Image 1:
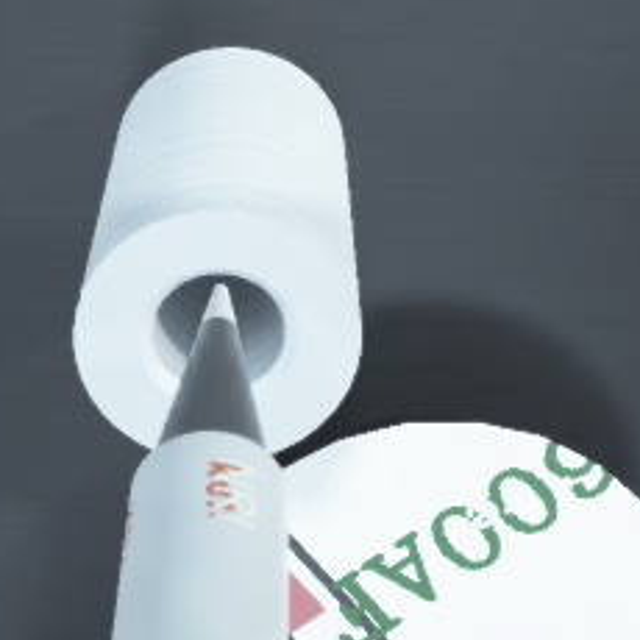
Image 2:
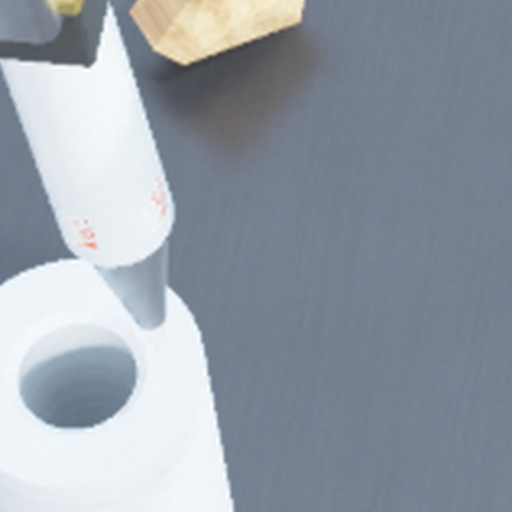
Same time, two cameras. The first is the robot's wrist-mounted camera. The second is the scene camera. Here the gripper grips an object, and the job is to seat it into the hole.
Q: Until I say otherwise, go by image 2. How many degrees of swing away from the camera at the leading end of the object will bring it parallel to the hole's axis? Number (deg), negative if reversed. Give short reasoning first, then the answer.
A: If it were straight, the object would be seen about 29° from end-on
It's seen about 31° from end-on
Its back end leans 31 - 29 = 2° away from the camera, so its leading end points towards the camera
Answer: 2

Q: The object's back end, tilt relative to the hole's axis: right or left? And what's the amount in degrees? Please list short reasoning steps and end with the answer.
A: Leading end at (161, 346)
50 mm back along its center line: (80, 108)
If it were straight, that would be at (113, 110)
The difference has a component of 31.5 px left
At about 9.94 px/mm, that's 31.5 / 9.94 = 3.2 mm
Its back end leans asin(3.2 / 50) = 4° that way, so its leading end points right
Answer: left, 4°

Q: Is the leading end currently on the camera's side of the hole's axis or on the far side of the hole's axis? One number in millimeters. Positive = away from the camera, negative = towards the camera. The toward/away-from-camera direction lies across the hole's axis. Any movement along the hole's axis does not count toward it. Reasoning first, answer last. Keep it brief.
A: Image 2: leading end at (161, 346), hole at (76, 371)
Image 1: leading end at (220, 289), hole at (218, 339)
Let g be the gap along the axis, d the offset away from image 2's camera, and s the offset to the right in image 2
s ≈ 9.9 mm
In image 2 it looks 0.3 mm out along the axis: 0.49 g + 0.87 d - 0.02 s = 0.3
In image 1 it looks -0.1 mm across the axis (right is positive): -0.9 d - 0.43 s = -0.1
Solving: g = 9.2 mm, d = -4.6 mm
Answer: -4.6
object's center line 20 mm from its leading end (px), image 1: (213, 425)
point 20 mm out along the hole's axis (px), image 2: (55, 284)
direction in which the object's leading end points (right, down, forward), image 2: [0.09, 0.58, 0.81]
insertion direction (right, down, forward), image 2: [0.03, 0.57, 0.82]
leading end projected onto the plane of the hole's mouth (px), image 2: (169, 385)
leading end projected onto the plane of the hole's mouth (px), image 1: (224, 243)
